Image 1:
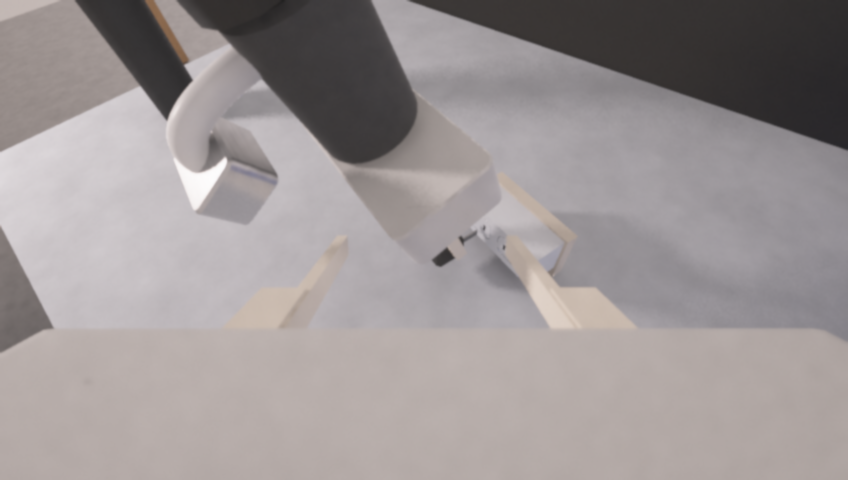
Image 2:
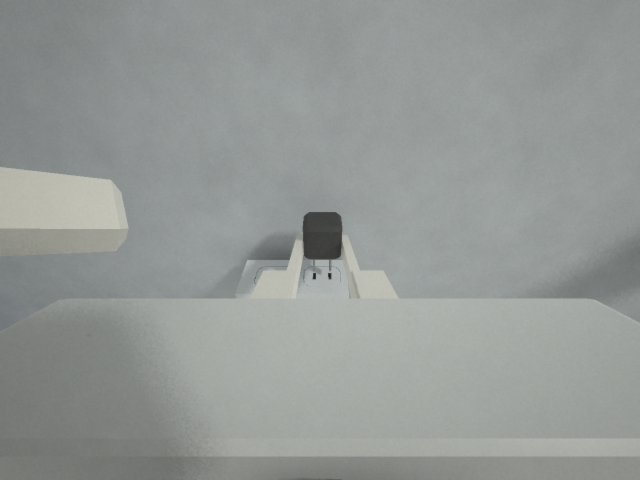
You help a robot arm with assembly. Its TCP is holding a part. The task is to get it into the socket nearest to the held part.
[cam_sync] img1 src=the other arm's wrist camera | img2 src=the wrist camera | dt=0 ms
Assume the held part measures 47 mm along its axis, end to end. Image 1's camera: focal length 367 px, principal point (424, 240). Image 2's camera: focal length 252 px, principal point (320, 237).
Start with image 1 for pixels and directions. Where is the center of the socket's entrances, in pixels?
(479, 223)

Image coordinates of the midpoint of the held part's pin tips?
(472, 227)

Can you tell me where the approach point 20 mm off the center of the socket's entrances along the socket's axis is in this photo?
(462, 233)

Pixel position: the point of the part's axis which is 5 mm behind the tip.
(468, 229)

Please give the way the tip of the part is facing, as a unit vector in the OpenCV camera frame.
[0.83, -0.48, 0.28]

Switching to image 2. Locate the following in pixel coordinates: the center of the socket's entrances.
(322, 276)

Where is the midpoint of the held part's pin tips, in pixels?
(322, 269)

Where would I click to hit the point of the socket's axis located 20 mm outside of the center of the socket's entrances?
(322, 257)

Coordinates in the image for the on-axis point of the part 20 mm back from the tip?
(322, 249)

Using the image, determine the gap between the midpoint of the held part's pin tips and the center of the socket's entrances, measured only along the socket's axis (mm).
8.4

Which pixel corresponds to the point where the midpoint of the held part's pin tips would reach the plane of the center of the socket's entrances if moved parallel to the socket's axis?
(322, 276)

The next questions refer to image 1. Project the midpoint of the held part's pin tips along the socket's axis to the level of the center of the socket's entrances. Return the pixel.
(479, 222)
